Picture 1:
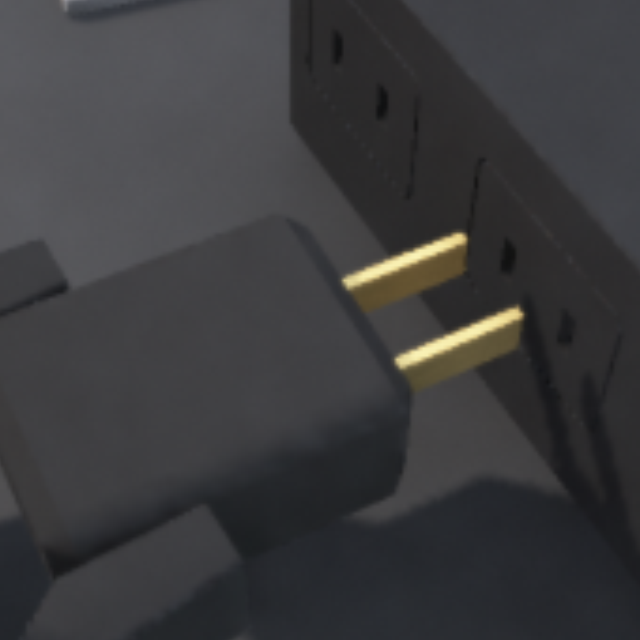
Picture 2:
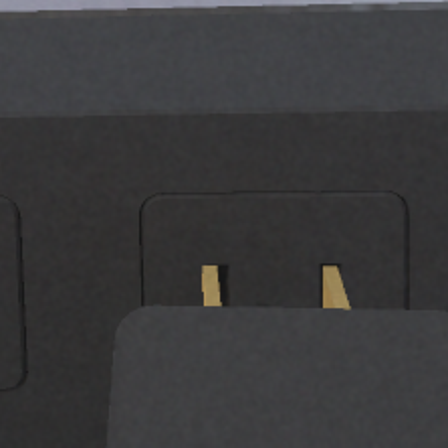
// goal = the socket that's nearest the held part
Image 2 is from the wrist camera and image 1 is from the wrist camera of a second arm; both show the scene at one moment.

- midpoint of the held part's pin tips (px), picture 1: (491, 288)
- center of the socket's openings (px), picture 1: (536, 296)
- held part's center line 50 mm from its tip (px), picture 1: (102, 449)
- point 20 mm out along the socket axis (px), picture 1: (397, 361)
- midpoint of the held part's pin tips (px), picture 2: (269, 292)
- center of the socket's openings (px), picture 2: (274, 294)
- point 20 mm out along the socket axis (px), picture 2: (305, 410)
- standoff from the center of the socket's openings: 6.2 mm
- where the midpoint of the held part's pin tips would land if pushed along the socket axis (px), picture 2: (261, 262)
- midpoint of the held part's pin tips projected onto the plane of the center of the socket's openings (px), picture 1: (533, 269)
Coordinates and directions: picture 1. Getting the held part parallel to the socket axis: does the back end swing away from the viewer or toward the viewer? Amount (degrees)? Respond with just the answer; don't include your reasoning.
toward, 1.1°
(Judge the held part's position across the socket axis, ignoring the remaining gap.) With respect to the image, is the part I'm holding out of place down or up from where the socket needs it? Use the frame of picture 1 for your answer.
up
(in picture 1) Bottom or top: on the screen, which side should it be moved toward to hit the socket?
bottom
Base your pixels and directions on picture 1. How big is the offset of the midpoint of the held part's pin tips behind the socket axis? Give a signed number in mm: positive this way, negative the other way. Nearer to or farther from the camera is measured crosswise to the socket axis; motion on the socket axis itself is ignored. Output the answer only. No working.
-2.6
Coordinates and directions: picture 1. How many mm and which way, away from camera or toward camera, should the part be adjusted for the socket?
2.6 mm away from the camera.
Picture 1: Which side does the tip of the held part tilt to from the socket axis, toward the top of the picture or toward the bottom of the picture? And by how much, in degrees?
down, 1.9°
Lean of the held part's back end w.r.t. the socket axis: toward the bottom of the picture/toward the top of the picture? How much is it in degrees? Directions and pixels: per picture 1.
up, 1.9°
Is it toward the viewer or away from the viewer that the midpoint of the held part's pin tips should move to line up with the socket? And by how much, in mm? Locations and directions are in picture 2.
away, 4.1 mm
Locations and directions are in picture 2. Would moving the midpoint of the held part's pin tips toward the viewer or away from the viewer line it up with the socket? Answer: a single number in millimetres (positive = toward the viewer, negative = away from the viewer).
-4.1
